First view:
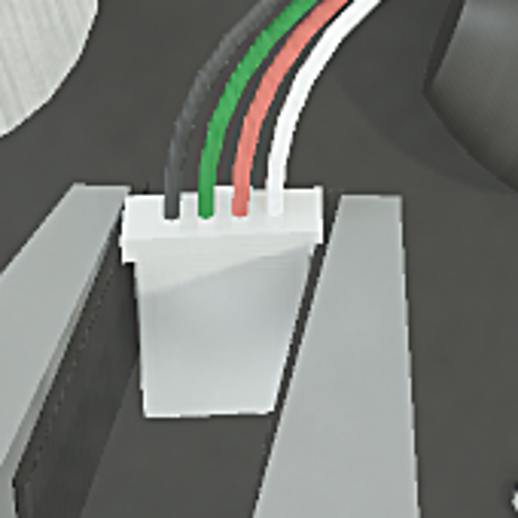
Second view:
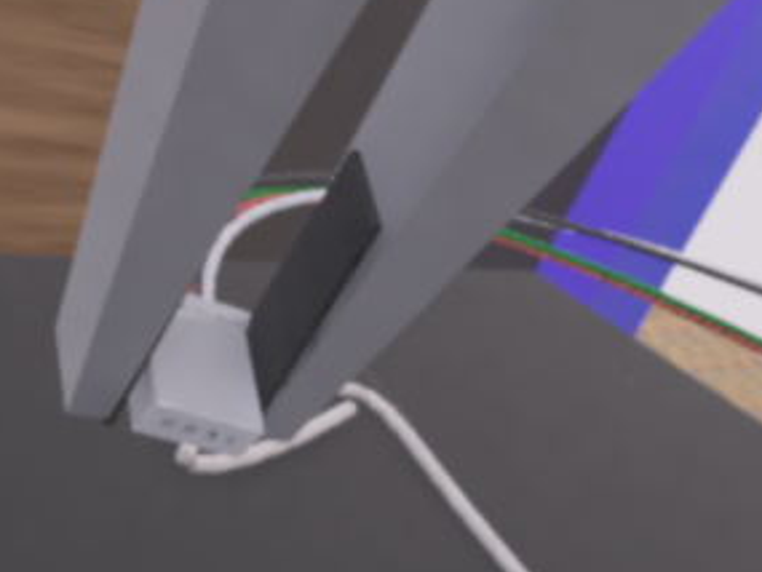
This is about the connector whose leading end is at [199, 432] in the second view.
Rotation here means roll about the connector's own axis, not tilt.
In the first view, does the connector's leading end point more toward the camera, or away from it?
Away
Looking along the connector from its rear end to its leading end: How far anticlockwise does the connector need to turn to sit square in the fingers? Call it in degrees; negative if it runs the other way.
-9
